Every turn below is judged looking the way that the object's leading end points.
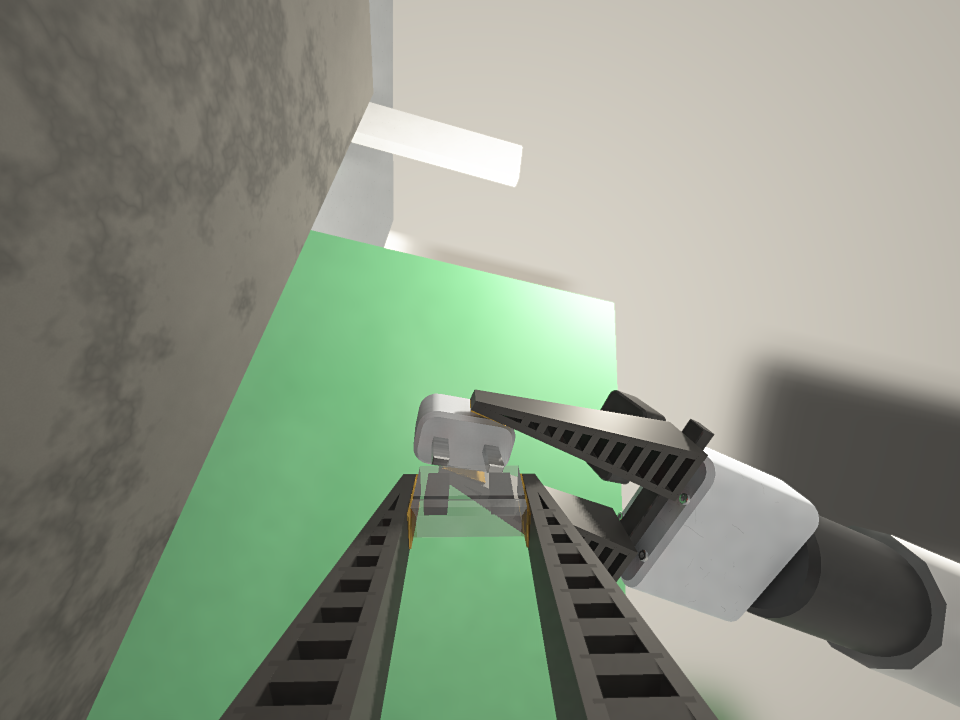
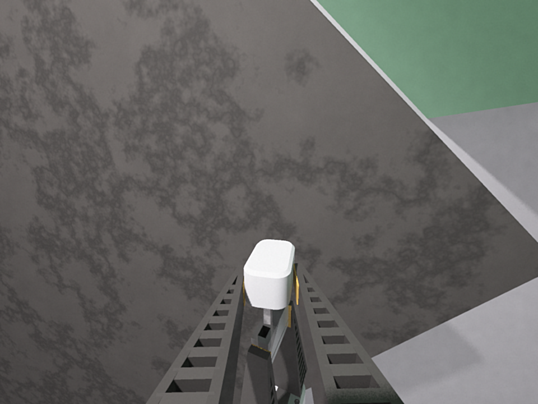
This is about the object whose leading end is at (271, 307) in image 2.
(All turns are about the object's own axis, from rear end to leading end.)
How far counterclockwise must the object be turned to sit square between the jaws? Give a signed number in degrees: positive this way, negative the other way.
11

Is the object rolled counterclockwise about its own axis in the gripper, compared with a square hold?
No
